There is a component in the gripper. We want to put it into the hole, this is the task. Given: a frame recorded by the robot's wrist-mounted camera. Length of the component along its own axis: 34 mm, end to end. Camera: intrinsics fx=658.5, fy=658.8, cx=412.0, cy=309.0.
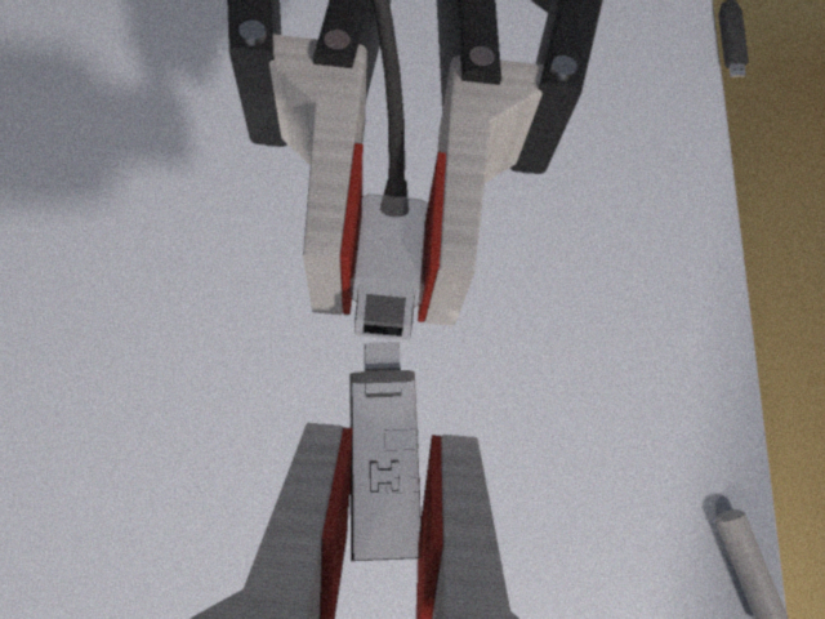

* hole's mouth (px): (382, 330)
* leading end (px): (382, 345)
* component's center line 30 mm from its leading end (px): (386, 532)
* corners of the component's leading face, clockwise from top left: (363, 342), (399, 341), (399, 347), (365, 348)
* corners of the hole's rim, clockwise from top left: (363, 323), (403, 327), (401, 336), (363, 333)
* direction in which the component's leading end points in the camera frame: [-0.04, -0.94, 0.33]
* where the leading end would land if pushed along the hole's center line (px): (383, 330)
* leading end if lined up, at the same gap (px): (381, 344)

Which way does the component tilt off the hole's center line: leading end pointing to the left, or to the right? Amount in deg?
left, 7 degrees
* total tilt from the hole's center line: 7 degrees
